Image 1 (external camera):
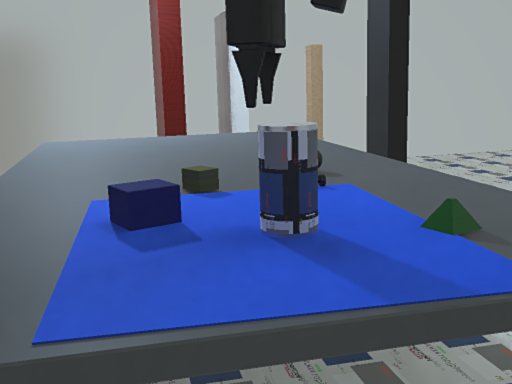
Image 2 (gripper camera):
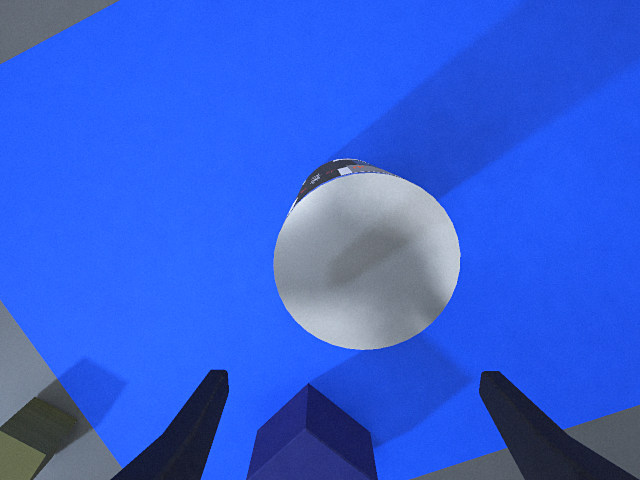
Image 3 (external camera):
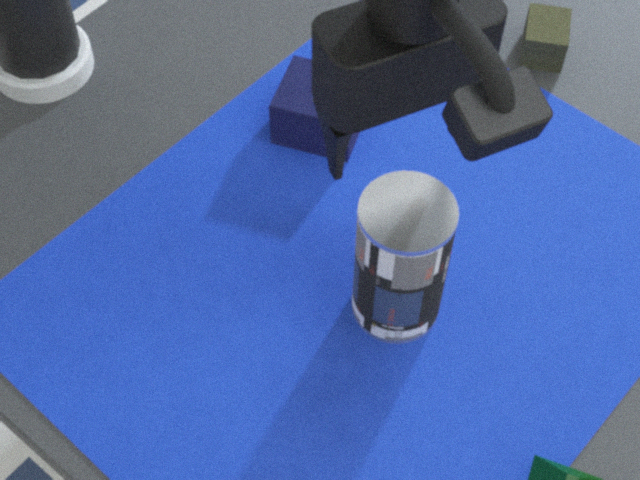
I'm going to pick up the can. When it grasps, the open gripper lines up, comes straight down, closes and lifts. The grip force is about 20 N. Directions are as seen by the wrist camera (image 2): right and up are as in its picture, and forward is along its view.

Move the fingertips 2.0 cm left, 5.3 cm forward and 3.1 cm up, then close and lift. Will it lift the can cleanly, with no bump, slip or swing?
No

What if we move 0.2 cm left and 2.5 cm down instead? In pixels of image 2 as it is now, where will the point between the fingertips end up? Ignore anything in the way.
[348, 460]

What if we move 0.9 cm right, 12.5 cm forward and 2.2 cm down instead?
[349, 340]

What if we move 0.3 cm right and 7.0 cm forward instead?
[345, 327]

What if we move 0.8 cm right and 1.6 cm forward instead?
[370, 364]

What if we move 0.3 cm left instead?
[345, 381]

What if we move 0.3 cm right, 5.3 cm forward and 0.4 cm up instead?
[350, 327]

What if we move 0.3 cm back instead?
[354, 385]
